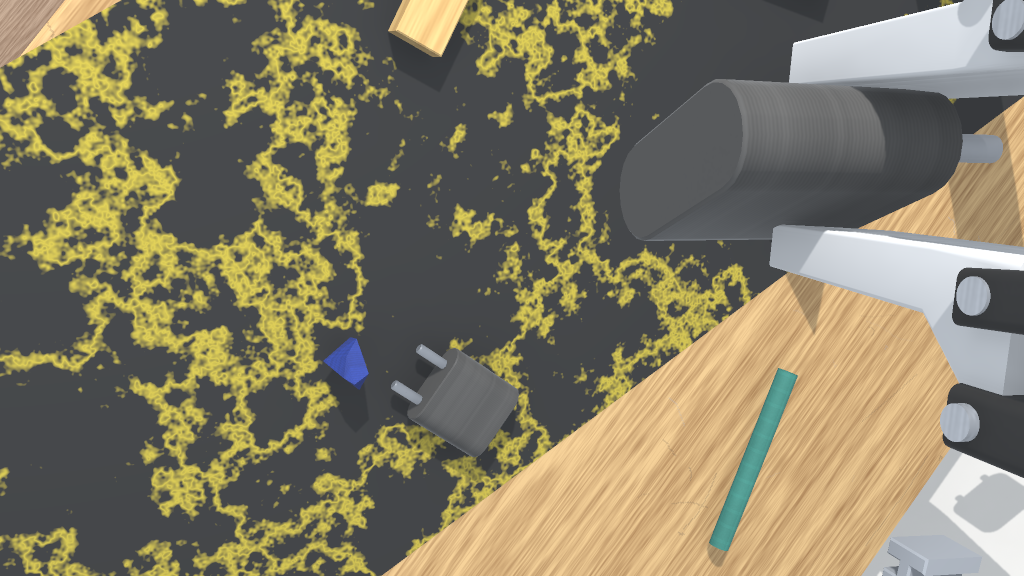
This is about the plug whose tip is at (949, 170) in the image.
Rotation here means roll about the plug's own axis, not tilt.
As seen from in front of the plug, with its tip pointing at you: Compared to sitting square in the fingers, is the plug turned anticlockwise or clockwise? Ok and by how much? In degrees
Clockwise, 22.5°
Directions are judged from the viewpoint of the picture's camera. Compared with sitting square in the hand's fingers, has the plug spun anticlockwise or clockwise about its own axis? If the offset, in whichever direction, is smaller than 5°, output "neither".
Anticlockwise
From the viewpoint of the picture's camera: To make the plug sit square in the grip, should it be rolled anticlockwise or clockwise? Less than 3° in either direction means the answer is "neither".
Clockwise
